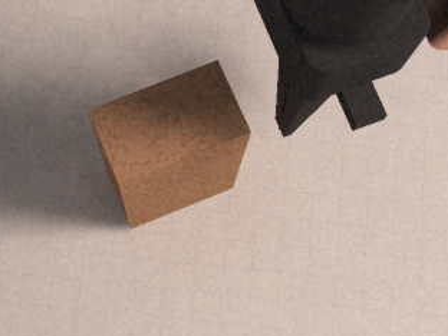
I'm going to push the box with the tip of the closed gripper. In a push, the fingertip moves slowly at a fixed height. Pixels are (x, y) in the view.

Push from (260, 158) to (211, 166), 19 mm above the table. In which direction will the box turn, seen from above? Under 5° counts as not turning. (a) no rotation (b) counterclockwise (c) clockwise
a
